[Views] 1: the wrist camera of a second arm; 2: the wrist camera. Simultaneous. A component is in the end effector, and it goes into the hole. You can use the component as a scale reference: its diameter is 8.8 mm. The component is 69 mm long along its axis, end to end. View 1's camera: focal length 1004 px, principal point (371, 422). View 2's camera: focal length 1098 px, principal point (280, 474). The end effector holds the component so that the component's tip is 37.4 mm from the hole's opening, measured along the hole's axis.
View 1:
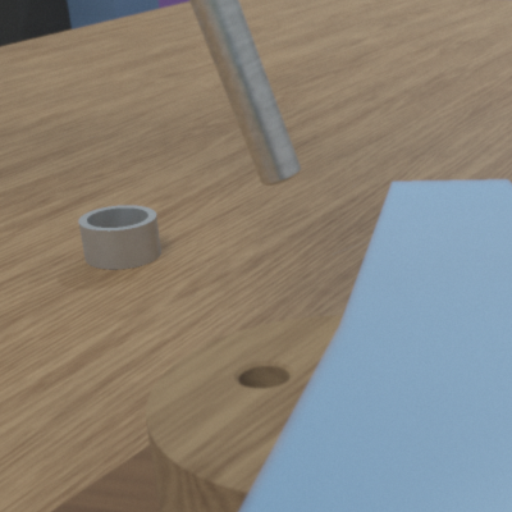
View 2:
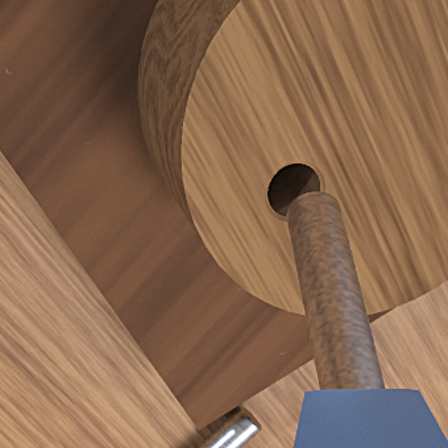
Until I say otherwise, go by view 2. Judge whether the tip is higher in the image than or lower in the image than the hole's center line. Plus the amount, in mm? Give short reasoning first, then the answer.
Tip at (313, 212), hole at (295, 192)
Gap along the axis ≈ 37.4 mm
Pushed straight in, it lands at (244, 133)
Its miss has a component of 64.6 px up in the image
Scale that way ≈ 5.11 px/mm
Offset = 64.6 / 5.11 = 12.6 mm
=> higher, 12.6 mm
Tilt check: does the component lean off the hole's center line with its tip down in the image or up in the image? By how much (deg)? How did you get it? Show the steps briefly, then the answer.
Tip at (313, 212)
30 mm back along its center line: (342, 342)
If it were straight, that would be at (387, 295)
The difference has a component of 44.7 px down in the image
At about 6.32 px/mm, that's 44.7 / 6.32 = 7.1 mm
Its rear end leans asin(7.1 / 30) = 14° that way, so its tip points up in the image
=> up, 14°
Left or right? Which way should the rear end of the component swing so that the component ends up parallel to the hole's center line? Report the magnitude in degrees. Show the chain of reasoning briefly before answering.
Tip at (313, 212)
30 mm back along its center line: (342, 342)
If it were straight, that would be at (387, 295)
The difference has a component of 39.7 px left
At about 6.7 px/mm, that's 39.7 / 6.7 = 5.9 mm
Its rear end leans asin(5.9 / 30) = 11° that way, so its tip points right
=> right, 11°
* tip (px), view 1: (282, 178)
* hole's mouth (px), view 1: (263, 374)
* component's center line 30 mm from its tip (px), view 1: (225, 31)
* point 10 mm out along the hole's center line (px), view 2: (313, 212)
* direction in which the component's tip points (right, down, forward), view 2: [-0.12, -0.77, 0.63]
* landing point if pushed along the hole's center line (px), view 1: (292, 341)
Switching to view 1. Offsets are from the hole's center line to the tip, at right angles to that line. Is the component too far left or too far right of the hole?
right
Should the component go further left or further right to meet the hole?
left
